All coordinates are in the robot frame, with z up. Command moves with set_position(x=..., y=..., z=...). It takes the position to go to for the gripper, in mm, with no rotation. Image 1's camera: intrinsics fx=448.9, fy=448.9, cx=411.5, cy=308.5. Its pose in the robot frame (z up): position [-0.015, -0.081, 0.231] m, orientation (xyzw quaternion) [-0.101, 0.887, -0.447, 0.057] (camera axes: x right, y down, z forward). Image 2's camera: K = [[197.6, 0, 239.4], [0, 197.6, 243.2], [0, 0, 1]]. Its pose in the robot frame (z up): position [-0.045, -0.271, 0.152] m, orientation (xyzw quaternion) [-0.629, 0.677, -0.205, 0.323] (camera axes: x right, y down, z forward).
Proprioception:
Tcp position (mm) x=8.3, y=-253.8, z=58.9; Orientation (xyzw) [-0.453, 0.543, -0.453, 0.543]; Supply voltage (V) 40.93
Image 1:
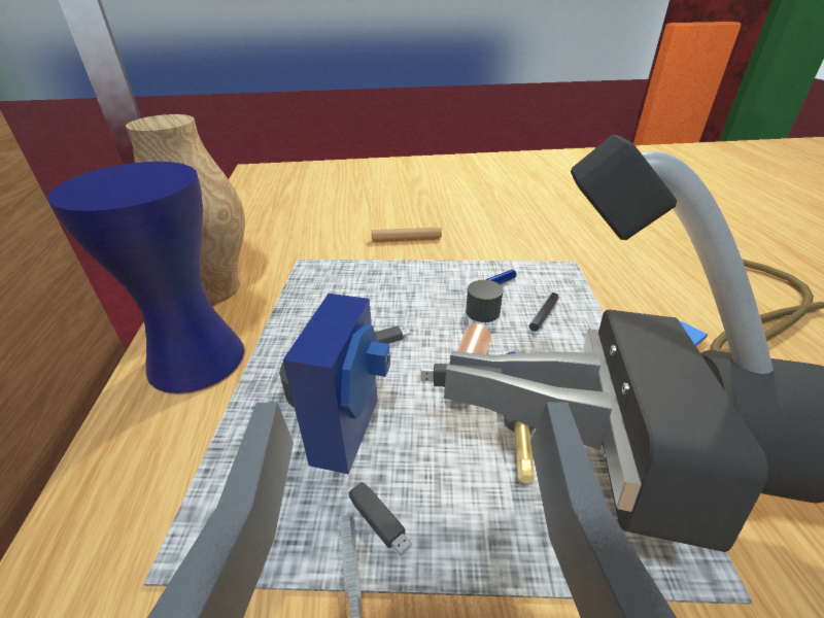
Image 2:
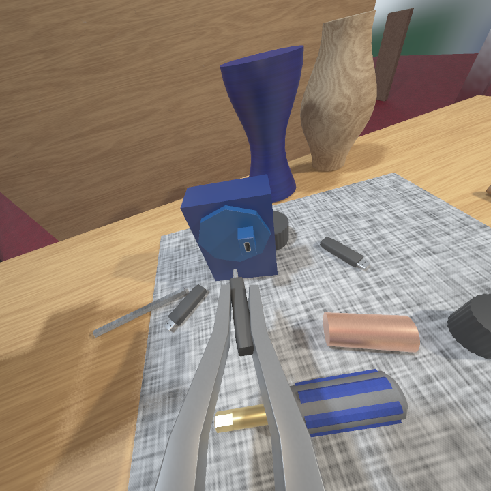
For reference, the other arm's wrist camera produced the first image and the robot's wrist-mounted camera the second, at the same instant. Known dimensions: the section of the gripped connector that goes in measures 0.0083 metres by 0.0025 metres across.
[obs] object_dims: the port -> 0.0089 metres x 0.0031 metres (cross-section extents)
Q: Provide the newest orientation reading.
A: [-0.453, 0.543, -0.453, 0.543]
